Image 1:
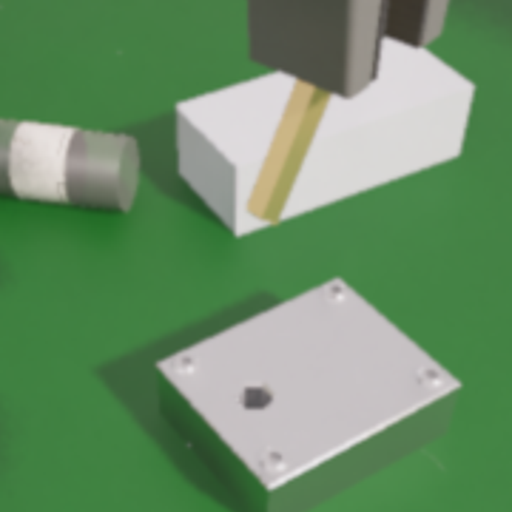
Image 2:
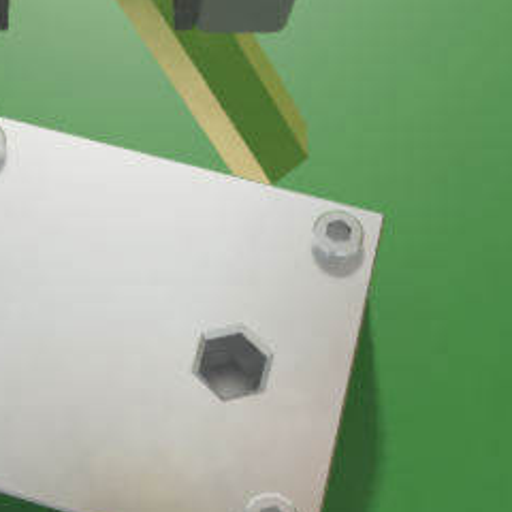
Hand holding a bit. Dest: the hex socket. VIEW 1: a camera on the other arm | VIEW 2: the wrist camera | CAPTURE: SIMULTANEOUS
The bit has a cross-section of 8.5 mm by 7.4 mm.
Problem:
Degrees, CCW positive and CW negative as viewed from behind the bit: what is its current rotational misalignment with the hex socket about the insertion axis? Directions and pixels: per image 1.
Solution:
16°
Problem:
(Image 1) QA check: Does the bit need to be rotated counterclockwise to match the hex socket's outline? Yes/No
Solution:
No
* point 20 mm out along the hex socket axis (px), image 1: (257, 336)
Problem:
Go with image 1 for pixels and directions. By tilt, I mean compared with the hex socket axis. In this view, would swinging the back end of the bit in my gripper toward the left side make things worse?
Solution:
No
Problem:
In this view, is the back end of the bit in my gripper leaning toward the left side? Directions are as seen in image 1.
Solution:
No
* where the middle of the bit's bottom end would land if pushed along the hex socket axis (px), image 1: (254, 396)
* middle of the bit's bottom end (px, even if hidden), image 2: (271, 151)
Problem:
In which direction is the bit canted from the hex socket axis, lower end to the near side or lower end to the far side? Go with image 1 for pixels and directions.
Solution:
near side
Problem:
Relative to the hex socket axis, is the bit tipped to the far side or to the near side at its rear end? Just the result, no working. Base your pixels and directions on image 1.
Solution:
far side
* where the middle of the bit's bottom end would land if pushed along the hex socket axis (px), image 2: (233, 362)
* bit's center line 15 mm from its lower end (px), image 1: (290, 144)
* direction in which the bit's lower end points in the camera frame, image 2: [0.46, 0.59, 0.66]
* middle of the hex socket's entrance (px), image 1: (254, 395)
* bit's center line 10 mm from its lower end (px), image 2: (234, 91)
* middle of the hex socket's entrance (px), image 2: (232, 361)
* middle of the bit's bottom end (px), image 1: (261, 214)
